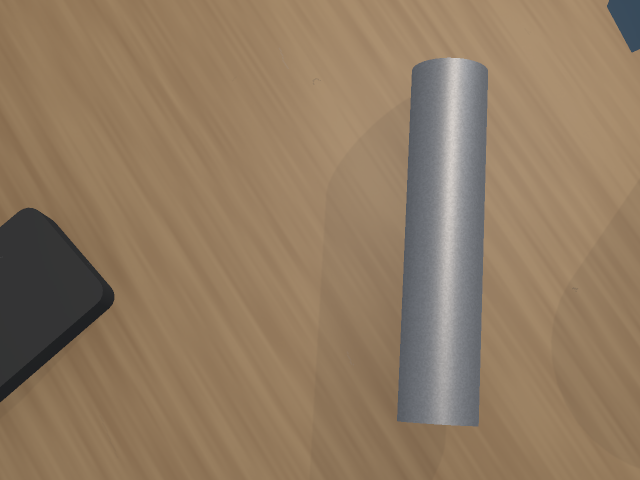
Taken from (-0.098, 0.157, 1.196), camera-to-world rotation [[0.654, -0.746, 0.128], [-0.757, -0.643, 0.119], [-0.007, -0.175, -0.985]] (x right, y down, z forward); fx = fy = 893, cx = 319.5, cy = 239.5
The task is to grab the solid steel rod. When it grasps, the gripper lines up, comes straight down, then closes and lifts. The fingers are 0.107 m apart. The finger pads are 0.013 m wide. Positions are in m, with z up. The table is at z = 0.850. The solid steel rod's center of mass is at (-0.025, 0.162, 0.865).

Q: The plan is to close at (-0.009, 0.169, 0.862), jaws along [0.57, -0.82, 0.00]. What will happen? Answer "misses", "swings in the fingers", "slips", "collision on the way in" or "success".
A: success
